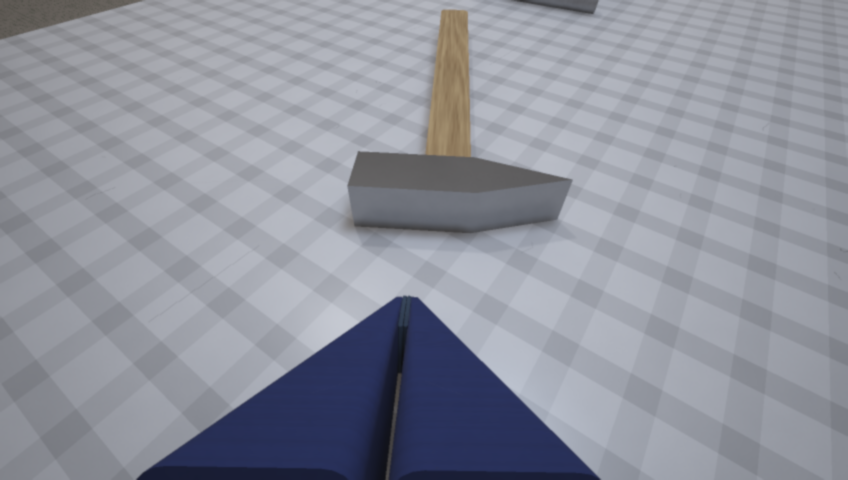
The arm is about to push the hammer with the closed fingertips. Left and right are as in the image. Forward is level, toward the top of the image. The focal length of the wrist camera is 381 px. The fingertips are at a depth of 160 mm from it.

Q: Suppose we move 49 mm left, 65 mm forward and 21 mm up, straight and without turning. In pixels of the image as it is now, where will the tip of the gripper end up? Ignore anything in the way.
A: (310, 176)

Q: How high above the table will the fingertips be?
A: 28 mm

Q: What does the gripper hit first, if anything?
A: Nothing
